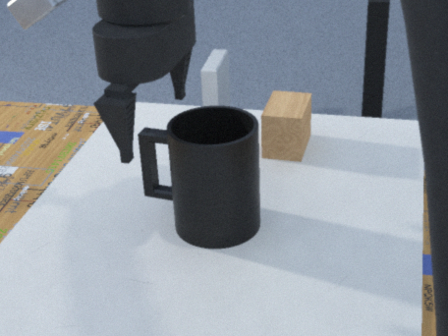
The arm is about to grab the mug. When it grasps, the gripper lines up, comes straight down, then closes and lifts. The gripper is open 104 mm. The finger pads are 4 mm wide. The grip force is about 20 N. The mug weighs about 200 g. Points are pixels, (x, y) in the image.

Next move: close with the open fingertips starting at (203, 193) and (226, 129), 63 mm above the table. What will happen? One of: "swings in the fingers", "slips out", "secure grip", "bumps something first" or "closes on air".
secure grip
